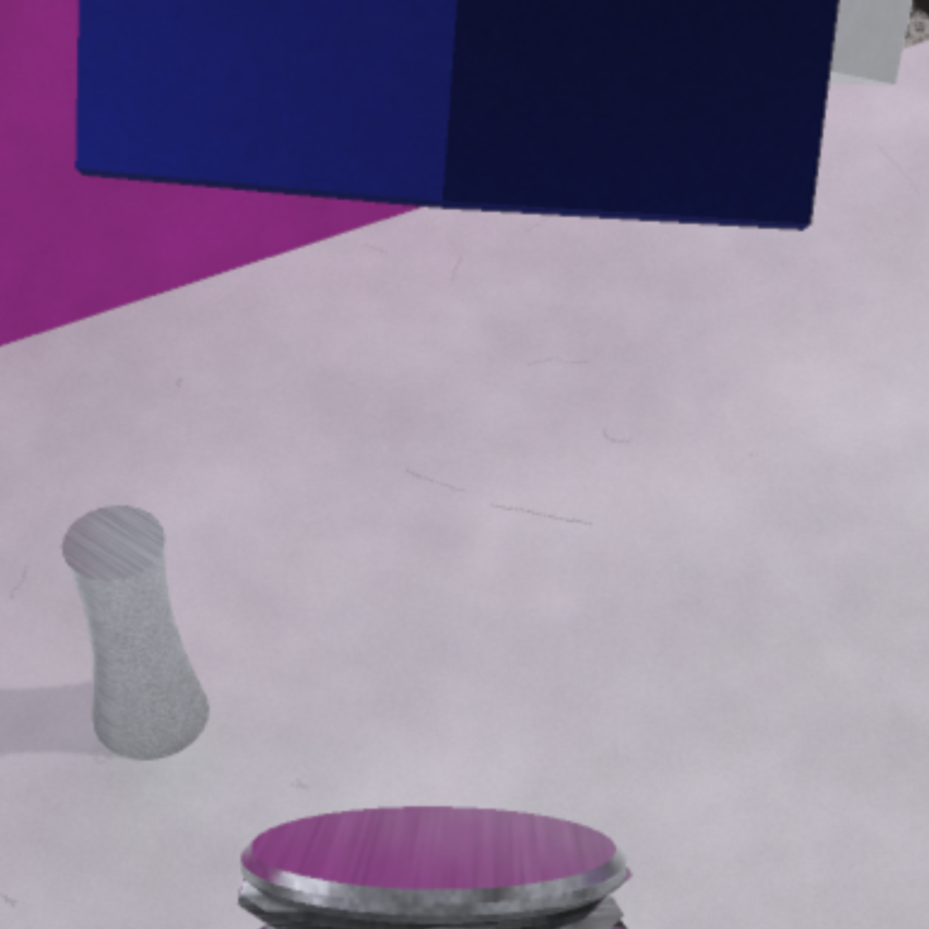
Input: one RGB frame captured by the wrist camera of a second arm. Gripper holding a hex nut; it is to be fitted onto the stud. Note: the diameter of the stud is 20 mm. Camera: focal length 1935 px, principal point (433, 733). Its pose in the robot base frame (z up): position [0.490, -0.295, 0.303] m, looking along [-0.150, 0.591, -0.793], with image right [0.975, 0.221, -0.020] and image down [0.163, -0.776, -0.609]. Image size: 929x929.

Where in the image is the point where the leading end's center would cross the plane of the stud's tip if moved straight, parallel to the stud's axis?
(440, 835)
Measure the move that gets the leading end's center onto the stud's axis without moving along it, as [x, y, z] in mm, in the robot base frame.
[0.0, -1.4, 1.3]
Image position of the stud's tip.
(433, 844)
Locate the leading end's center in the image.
(444, 198)
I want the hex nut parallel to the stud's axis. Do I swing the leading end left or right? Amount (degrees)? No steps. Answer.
Right, 3.8 deg
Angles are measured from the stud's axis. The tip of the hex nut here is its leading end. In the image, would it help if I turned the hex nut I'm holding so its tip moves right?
Yes
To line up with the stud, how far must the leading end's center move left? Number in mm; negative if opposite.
0.3
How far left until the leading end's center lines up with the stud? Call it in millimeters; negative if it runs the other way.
0.3
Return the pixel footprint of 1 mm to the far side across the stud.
4.6
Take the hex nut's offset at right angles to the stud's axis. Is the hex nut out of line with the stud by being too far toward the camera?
No
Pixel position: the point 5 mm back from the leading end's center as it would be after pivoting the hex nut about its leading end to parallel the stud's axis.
(445, 90)
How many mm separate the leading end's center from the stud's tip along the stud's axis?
31.3 mm
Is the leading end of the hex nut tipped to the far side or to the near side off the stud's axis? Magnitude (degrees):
Far side, 6.8 deg
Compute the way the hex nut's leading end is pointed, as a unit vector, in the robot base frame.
[0.04, -0.59, -0.81]
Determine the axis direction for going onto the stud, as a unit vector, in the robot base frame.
[0.13, -0.67, -0.74]
